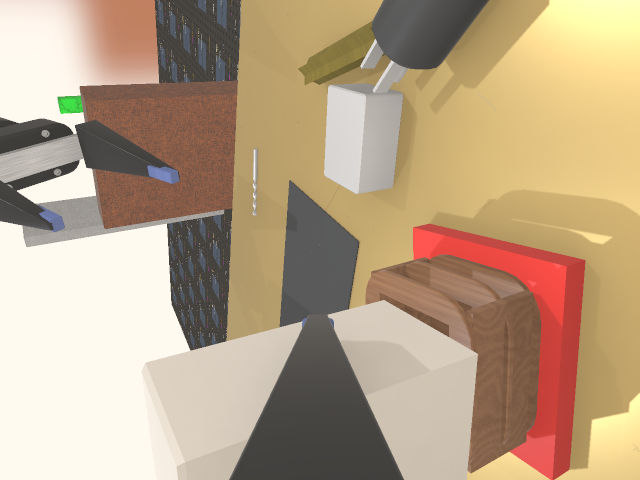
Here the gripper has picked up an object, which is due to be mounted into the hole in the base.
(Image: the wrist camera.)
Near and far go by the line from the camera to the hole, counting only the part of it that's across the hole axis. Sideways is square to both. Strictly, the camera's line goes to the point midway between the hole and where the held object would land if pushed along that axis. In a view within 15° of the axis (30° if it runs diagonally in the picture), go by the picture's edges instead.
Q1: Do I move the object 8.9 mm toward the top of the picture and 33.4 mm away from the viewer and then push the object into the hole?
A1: No. Roll the object 3.0° anticlockwise, as seen from its tail end. Then make that move, and slide it straight in.
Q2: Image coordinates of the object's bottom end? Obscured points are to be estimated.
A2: [425, 381]
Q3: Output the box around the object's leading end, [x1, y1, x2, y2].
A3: [386, 304, 477, 470]
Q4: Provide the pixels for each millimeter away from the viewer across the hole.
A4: 1.6
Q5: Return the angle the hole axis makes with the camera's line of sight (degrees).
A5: 55.8°
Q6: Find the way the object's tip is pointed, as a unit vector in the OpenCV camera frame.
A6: [0.87, -0.15, 0.46]
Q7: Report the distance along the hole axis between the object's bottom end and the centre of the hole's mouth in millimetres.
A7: 22.3 mm
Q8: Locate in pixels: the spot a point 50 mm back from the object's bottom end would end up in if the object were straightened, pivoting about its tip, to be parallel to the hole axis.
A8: [252, 455]
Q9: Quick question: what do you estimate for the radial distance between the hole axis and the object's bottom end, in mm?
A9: 34.5 mm
